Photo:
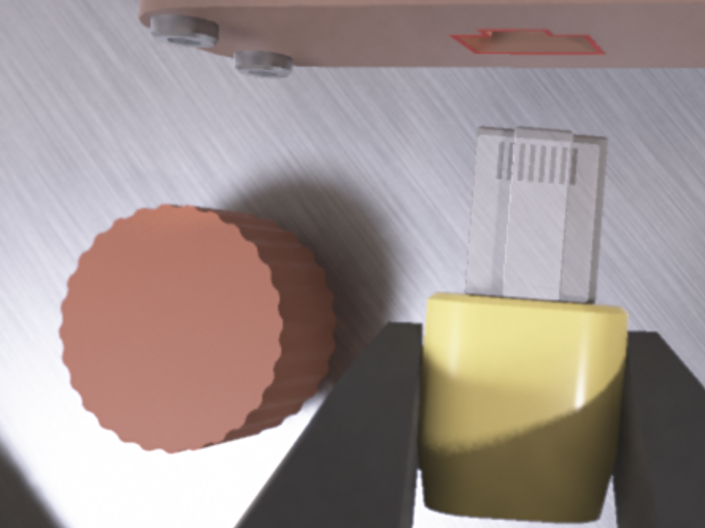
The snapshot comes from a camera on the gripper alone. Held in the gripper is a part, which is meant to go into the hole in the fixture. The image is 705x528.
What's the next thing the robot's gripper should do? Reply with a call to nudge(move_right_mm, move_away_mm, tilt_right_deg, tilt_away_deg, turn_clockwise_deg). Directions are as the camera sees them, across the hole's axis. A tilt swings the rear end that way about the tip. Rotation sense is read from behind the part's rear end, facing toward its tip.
nudge(-1.5, 2.9, 2, 0, -17)
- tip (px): (541, 135)
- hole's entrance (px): (529, 44)
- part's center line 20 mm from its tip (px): (524, 353)
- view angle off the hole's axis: 78°
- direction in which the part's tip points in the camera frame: [0.08, -1.00, 0.02]
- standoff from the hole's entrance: 0.89 cm
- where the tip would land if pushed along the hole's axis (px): (546, 38)
